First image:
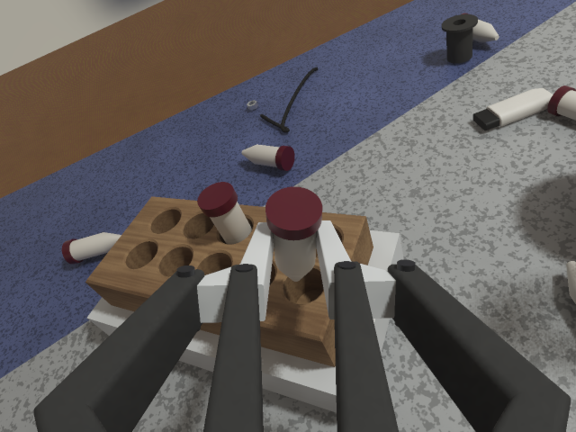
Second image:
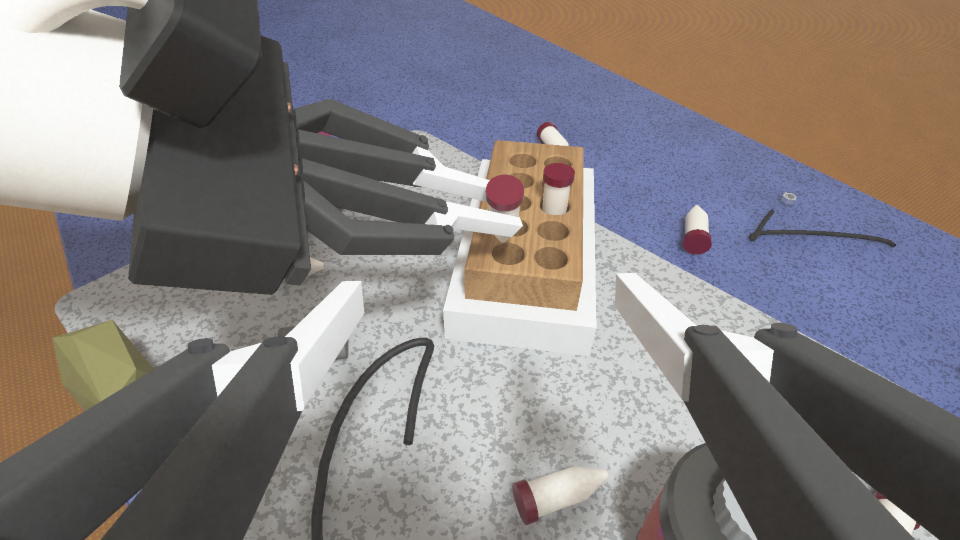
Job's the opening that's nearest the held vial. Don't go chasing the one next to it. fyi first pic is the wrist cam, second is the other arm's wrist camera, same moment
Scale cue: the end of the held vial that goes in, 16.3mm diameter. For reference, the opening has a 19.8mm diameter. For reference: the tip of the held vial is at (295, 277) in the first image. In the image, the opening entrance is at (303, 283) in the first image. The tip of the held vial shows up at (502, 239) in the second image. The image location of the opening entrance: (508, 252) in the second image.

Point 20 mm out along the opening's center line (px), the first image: (290, 257)
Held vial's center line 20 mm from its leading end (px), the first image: (295, 251)
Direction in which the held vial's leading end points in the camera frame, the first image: [0.03, 0.63, 0.78]
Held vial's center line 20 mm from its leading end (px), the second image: (503, 219)
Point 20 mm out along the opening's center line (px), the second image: (509, 226)
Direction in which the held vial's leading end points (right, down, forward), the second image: [0.02, 0.50, 0.87]
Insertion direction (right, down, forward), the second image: [-0.01, 0.72, 0.70]
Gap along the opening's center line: 10.2 mm
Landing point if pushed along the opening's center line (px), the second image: (502, 252)
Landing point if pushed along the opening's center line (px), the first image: (302, 290)
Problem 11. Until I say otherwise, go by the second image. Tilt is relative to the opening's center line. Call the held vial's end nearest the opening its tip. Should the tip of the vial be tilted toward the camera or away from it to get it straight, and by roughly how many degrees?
Toward the camera, 16°
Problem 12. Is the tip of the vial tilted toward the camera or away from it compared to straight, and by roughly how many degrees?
Away from the camera, 16°
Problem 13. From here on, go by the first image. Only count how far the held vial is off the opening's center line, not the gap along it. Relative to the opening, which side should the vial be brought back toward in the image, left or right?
Right
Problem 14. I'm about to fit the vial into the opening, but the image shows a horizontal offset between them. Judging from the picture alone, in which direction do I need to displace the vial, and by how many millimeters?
Right, 1.8 mm.
